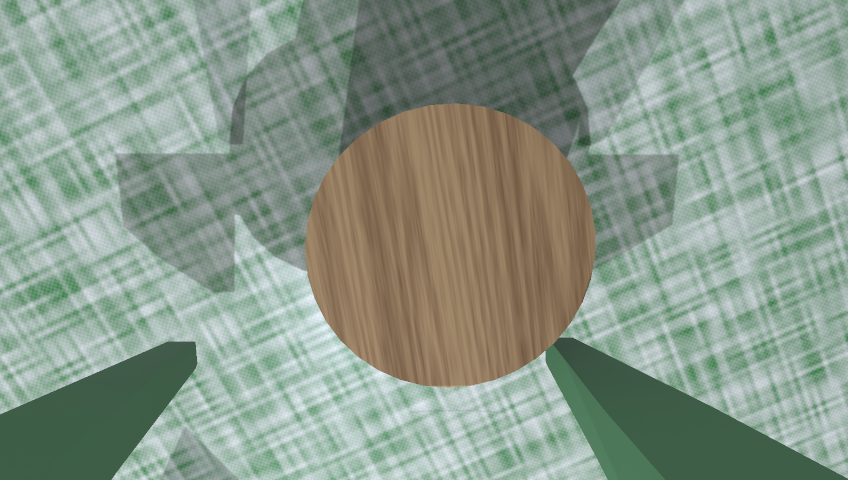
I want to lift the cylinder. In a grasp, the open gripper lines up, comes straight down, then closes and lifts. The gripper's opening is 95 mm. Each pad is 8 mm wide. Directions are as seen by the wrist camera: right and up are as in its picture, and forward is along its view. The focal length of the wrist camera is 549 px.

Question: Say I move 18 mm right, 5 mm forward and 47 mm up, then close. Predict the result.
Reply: It's held firmly, and lifts cleanly.
